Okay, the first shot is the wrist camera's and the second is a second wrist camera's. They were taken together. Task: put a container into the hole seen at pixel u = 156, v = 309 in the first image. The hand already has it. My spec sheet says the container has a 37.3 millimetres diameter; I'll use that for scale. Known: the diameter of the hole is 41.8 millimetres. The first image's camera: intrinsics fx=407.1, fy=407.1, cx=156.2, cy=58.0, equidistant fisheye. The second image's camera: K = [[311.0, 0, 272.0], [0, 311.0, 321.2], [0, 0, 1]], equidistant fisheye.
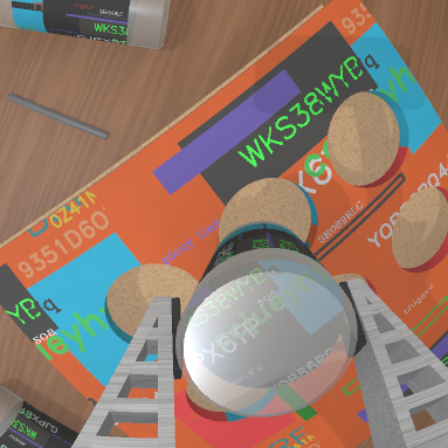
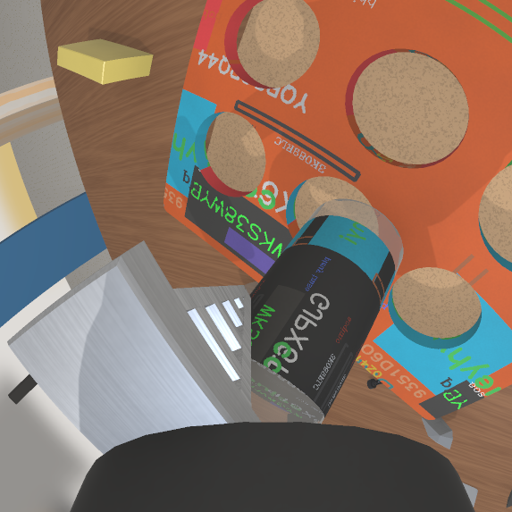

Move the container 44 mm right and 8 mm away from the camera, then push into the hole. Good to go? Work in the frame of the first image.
No. That move goes the wrong way. Tilt the container's tail end 10° right and 11° away from the camera, pivoting on its leading end. Shift the container 44 mm left and 8 mm away from the camera. Then guide it straight in.
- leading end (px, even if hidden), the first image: (260, 266)
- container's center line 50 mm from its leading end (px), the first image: (263, 303)
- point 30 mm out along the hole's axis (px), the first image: (156, 345)
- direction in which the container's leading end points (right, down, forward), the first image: [0.22, 0.29, 0.93]
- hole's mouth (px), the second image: (433, 311)
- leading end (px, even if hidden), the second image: (357, 237)
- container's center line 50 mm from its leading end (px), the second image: (292, 344)
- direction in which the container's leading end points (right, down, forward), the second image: [0.52, -0.76, 0.39]
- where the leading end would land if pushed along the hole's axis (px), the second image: (363, 230)
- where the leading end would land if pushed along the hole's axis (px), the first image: (255, 260)

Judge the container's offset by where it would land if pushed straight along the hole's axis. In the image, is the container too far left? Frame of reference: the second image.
Yes

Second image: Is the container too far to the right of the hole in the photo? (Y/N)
N
